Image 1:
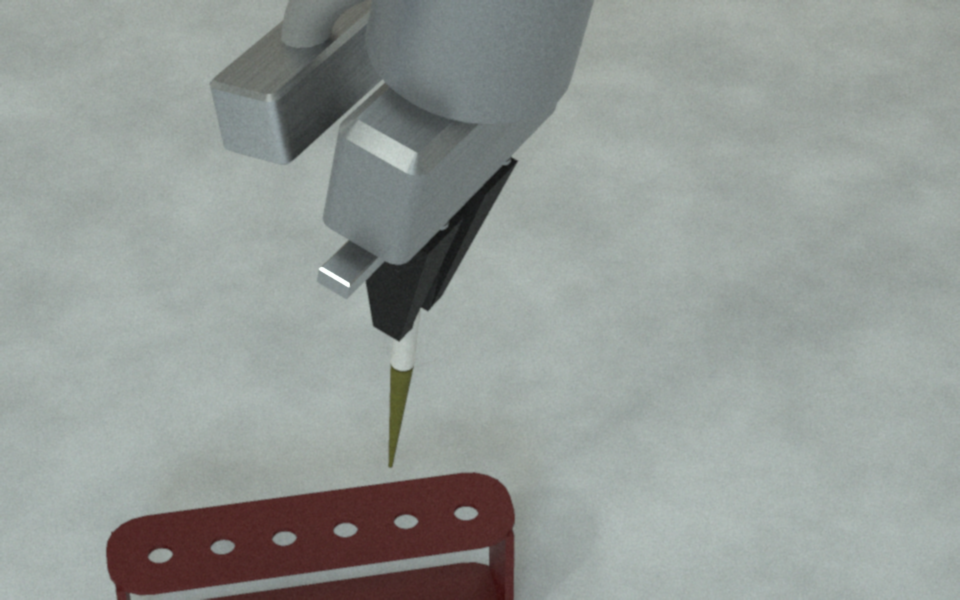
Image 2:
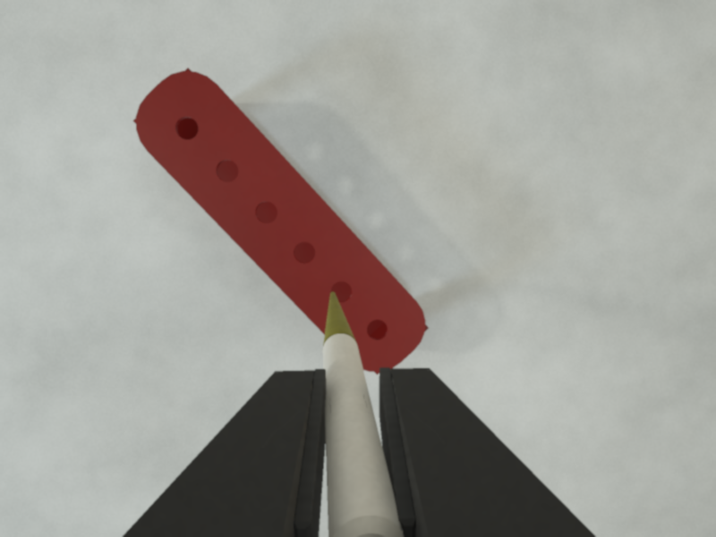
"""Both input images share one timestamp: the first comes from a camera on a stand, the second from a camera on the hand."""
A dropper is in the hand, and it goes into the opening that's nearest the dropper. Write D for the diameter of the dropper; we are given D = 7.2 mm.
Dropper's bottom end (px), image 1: (390, 466)
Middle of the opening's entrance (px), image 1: (406, 519)
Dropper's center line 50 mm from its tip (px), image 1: (404, 348)
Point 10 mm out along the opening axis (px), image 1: (405, 497)
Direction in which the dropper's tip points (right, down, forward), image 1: [-0.11, 0.77, 0.63]
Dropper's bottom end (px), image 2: (332, 293)
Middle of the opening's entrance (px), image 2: (341, 291)
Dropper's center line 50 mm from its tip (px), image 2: (342, 362)
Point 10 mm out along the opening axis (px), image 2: (341, 296)
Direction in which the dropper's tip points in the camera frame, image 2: [-0.10, -0.20, 0.97]
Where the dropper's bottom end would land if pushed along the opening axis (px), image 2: (333, 282)
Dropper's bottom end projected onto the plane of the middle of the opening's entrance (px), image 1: (392, 521)
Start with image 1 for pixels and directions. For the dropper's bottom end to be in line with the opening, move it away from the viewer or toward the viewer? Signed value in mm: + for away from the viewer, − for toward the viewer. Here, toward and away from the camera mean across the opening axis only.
0
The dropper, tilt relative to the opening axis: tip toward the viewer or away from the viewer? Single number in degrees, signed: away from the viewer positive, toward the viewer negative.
+1
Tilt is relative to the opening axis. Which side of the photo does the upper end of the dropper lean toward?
The right.
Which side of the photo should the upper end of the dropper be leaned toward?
The left.
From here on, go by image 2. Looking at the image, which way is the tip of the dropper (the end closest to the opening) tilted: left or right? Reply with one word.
left
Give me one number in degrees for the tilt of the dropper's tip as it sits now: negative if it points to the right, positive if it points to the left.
+3°
